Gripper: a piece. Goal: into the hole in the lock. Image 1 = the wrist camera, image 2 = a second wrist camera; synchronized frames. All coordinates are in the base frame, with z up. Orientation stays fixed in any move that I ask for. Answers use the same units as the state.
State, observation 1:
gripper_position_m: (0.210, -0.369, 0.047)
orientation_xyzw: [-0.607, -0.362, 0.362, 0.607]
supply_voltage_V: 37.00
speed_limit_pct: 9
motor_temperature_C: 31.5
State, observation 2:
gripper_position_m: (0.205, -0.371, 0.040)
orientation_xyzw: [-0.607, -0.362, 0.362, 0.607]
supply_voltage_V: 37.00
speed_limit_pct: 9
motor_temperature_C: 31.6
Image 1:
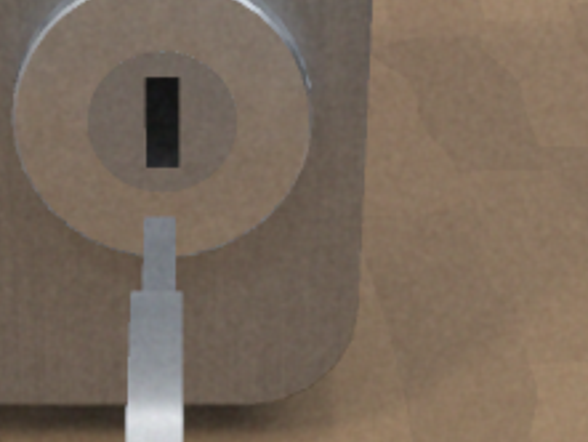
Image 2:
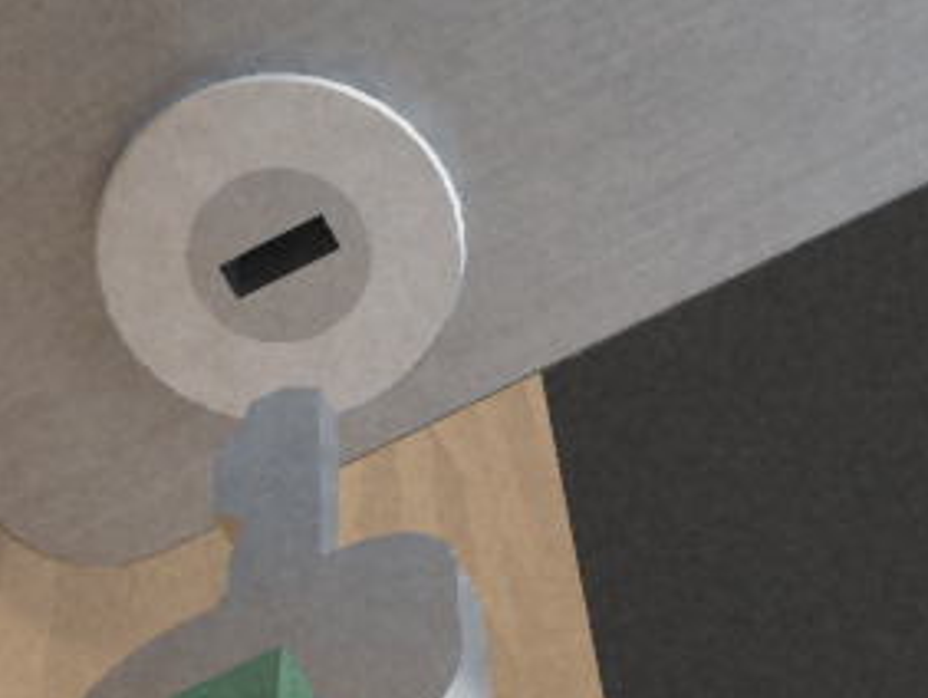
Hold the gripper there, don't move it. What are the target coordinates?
(0.205, -0.371, 0.040)

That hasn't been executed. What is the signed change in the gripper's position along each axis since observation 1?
(-0.005, -0.002, -0.007)

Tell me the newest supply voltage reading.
37.00 V
